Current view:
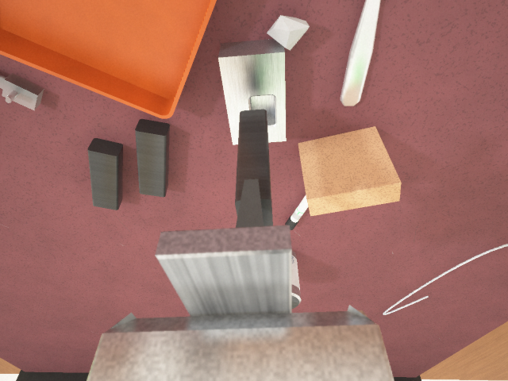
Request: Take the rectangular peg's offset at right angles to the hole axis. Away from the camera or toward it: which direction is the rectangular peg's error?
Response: Toward the camera.
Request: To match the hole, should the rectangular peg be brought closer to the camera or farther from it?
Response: Farther
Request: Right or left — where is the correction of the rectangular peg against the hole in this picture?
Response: Right
